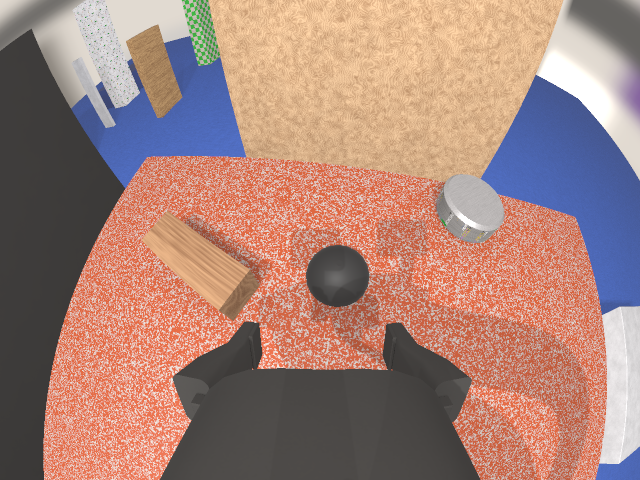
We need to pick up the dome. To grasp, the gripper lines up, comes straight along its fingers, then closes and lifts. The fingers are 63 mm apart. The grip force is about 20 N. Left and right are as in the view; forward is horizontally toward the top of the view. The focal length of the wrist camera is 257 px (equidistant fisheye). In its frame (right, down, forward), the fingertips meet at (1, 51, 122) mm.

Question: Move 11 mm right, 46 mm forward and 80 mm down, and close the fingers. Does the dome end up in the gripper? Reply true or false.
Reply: false
